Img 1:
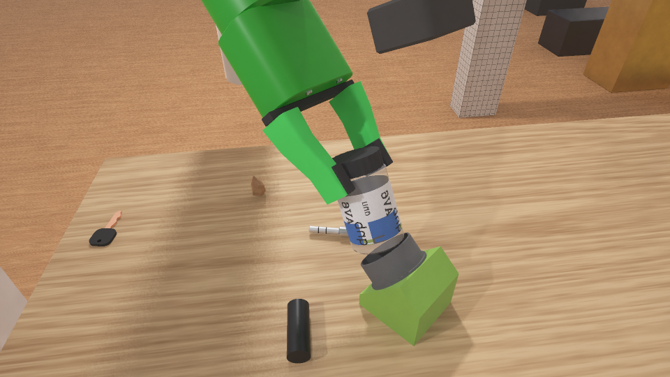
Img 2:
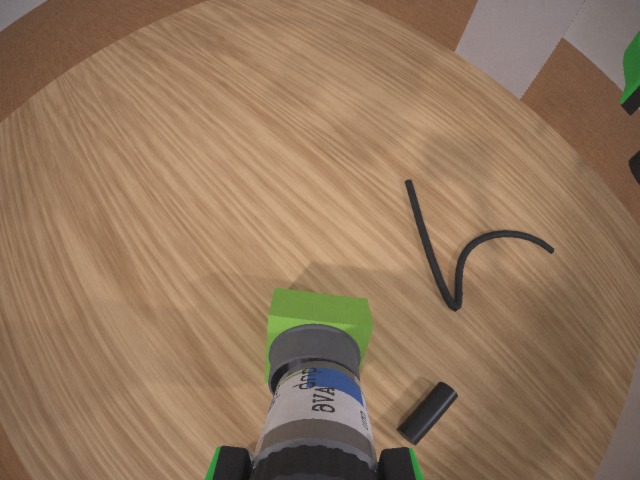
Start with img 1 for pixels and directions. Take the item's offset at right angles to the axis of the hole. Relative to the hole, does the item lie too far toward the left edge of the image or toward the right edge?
It lies too far toward the left edge.
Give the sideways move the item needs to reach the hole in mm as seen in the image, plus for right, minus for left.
+1.4 mm
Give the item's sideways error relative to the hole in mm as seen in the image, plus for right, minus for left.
-1.4 mm
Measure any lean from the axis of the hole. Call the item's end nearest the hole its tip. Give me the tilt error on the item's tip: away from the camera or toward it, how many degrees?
Away from the camera, 15°
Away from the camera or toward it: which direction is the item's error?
Toward the camera.
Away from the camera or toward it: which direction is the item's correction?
Away from the camera.
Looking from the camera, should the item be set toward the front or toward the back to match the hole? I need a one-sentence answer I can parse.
It should be set toward the back.
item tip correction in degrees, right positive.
16
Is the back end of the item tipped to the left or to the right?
right
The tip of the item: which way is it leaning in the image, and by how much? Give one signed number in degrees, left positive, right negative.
16°
